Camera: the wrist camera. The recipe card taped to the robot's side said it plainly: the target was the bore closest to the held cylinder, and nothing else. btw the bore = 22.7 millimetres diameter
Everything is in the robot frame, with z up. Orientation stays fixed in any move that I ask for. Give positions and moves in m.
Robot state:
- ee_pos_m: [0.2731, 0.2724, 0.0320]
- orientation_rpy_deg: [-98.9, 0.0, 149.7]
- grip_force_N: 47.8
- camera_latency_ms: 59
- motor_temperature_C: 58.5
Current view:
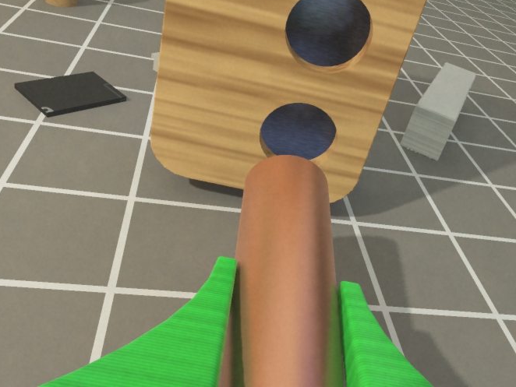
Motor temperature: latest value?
58.5 C

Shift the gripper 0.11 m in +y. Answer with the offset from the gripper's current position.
[0.0000, 0.1100, 0.0000]
